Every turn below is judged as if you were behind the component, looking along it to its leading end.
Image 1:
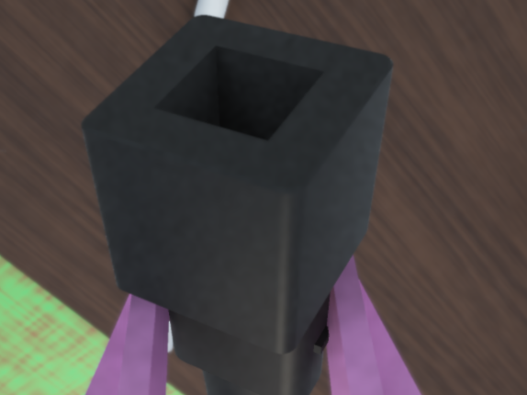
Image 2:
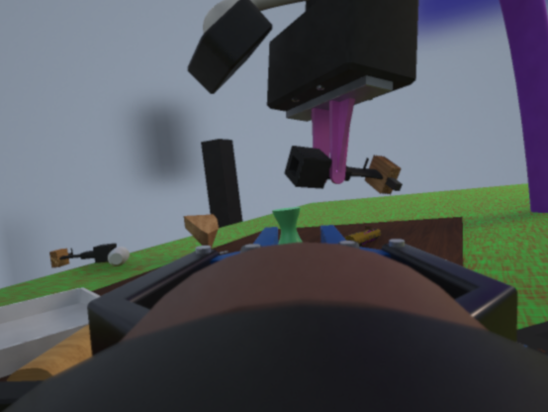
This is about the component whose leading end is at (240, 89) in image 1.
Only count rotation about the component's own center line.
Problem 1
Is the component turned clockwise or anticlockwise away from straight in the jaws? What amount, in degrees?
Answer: 29.3° anticlockwise
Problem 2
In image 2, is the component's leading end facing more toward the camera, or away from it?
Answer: toward
